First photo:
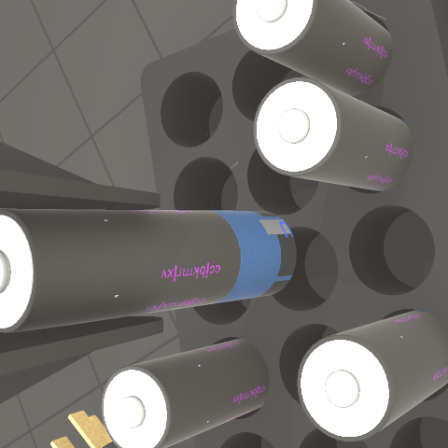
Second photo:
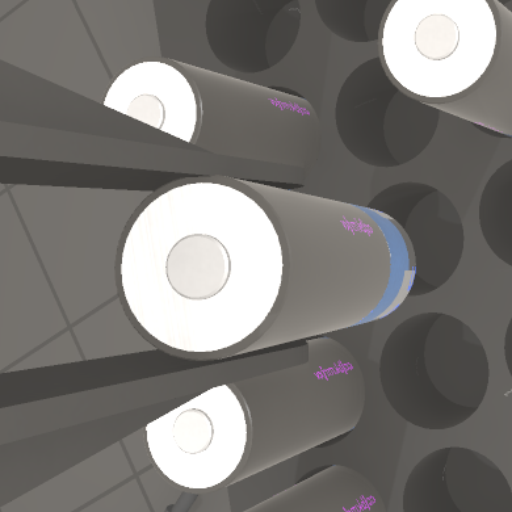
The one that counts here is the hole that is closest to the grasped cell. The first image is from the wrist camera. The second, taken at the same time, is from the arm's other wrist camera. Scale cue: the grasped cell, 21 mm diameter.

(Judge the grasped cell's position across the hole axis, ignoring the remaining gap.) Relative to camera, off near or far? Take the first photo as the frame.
Near

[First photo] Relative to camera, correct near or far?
Far

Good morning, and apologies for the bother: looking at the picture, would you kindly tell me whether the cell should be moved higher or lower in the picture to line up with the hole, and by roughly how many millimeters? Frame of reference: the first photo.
Lower, by 4.6 mm

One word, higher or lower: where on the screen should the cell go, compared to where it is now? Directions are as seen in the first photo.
lower

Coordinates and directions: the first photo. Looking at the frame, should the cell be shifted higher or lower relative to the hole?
Lower

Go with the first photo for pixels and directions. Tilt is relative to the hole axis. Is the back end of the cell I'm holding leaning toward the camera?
No.

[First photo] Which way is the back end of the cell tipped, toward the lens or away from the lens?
Away from the lens
